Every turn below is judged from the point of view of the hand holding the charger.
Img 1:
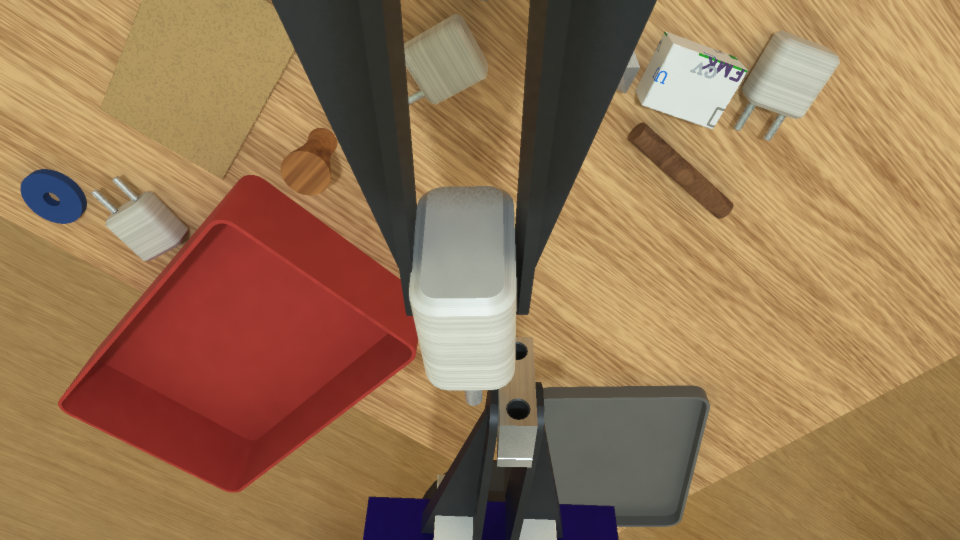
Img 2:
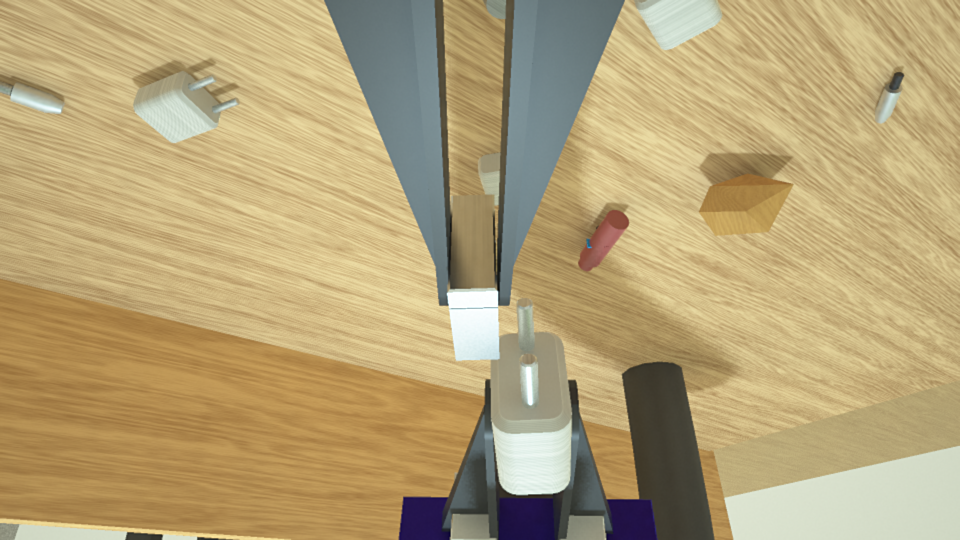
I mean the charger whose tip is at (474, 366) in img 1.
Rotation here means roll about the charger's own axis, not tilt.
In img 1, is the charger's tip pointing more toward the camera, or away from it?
away
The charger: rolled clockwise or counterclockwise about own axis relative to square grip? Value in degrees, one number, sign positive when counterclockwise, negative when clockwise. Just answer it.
-2
